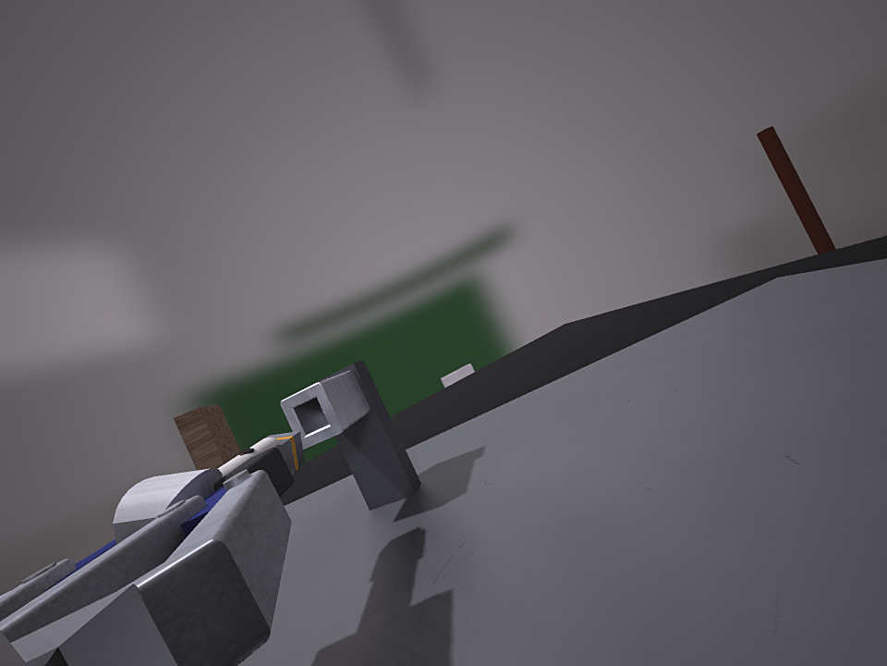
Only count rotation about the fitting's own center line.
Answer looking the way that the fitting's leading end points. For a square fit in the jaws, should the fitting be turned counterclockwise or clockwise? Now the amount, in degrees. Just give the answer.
18 degrees counterclockwise

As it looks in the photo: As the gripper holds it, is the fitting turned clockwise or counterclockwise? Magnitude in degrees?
18 degrees clockwise

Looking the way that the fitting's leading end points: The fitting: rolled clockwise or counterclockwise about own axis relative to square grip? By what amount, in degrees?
18 degrees clockwise
